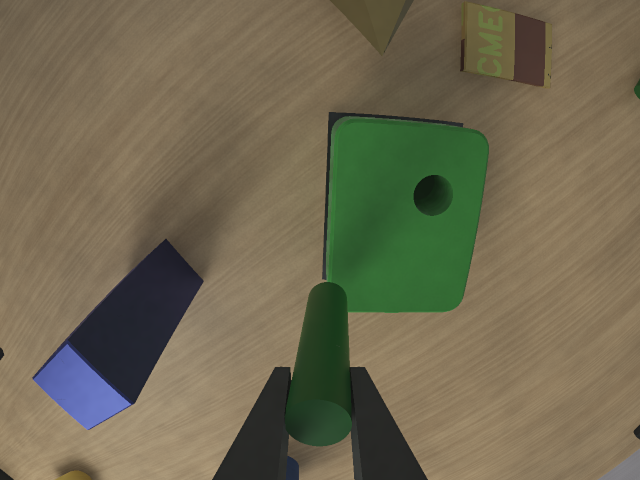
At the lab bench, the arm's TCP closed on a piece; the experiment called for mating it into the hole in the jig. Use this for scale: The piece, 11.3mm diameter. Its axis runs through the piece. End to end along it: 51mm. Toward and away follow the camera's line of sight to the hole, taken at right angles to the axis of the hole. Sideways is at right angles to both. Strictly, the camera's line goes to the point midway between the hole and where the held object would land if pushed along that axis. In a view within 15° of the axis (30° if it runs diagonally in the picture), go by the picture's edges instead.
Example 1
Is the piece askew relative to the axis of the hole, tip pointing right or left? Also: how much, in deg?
0°
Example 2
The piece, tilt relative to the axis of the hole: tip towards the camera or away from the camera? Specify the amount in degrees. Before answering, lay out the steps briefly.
Tip at (327, 300)
50 mm back along its center line: (317, 422)
If it were straight, that would be at (333, 441)
The difference has a component of 22.9 px towards the camera
At about 3.94 px/mm, that's 22.9 / 3.94 = 5.8 mm
Its back end leans asin(5.8 / 50) = 7° that way, so its tip points away from the camera
Final answer: 7° away
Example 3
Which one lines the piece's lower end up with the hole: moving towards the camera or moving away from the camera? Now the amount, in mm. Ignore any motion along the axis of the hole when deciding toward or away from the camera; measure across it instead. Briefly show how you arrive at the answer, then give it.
Tip at (327, 300), hole at (433, 195)
Gap along the axis ≈ 8.2 mm
Pushed straight in, it lands at (327, 286)
Its miss has a component of 41.5 px away from the camera
Scale that way ≈ 3.1 px/mm
Offset = 41.5 / 3.1 = 13.4 mm
Final answer: 13.4 mm towards
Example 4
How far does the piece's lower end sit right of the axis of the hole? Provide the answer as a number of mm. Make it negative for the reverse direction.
-40.3
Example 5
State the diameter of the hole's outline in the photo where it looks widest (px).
42
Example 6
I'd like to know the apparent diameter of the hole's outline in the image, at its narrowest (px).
39
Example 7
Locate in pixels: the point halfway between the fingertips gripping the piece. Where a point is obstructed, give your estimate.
(320, 380)
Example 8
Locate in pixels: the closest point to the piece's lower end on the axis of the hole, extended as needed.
(442, 203)
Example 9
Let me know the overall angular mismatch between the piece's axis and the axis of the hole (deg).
7
